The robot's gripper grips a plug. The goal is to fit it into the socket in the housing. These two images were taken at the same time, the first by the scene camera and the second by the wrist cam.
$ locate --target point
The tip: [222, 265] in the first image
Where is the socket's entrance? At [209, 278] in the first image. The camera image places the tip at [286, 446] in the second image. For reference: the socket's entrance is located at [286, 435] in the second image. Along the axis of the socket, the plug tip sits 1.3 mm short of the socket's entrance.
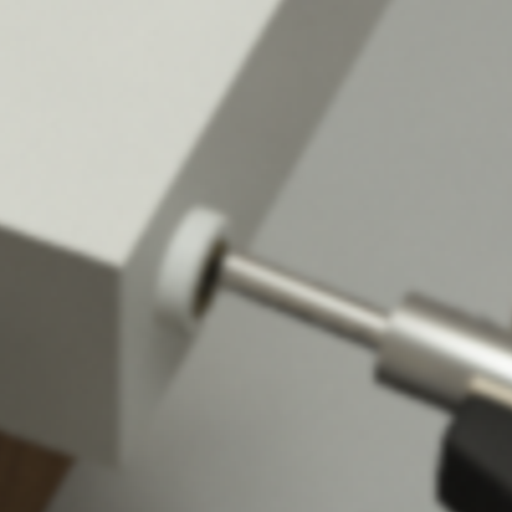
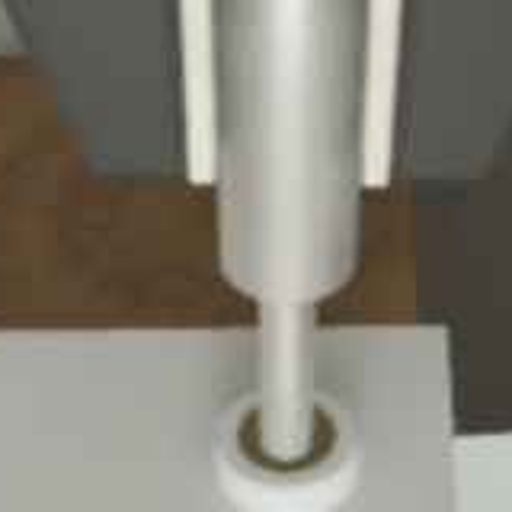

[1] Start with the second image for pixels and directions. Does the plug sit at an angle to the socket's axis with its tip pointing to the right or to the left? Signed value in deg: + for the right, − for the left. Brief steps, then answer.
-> Tip at [286, 446]
30 mm back along its center line: [289, 103]
If it were straight, that would be at [271, 117]
The difference has a component of 19.0 px to the right
At about 15.6 px/mm, that's 19.0 / 15.6 = 1.2 mm
Its tail end leans asin(1.2 / 30) = 2° that way, so its tip points to the left
=> -2
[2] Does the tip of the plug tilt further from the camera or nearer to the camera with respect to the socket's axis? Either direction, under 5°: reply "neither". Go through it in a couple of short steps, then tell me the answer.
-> Tip at [286, 446]
30 mm back along its center line: [289, 103]
If it were straight, that would be at [271, 117]
The difference has a component of 13.7 px further from the camera
At about 9.96 px/mm, that's 13.7 / 9.96 = 1.4 mm
Its tail end leans asin(1.4 / 30) = 3° that way, so its tip points nearer to the camera
=> neither
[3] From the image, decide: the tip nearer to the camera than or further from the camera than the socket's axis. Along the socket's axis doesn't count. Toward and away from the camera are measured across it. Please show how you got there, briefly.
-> The second image: tip at [286, 446], socket at [286, 435]
The first image: tip at [222, 265], socket at [209, 278]
Let g be the gap along the axis, d the offset away from the second image's camera, and s the offset to the right in the second image
s ≈ -0.1 mm
In the second image it looks -0.9 mm out along the axis: 0.69 g + 0.72 d = -0.9
In the first image it looks 0.8 mm out along the axis: 0.97 g + 0.2 d - 0.15 s = 0.8
Solving: g = 1.3 mm, d = -2.5 mm
=> nearer
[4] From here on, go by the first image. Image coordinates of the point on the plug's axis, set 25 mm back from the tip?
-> [461, 364]
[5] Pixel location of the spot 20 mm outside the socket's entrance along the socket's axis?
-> [402, 345]
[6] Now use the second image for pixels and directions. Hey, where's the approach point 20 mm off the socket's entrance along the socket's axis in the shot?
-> [277, 235]
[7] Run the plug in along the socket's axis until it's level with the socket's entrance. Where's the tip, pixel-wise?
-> [286, 458]
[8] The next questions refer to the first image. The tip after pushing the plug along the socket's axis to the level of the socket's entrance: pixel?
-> [210, 261]
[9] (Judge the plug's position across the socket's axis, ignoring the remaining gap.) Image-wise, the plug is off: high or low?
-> High
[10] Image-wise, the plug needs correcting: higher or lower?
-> Lower
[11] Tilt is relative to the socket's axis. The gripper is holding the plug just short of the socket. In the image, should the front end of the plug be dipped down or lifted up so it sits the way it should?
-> down
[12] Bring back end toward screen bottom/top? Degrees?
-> Toward screen top, 3°
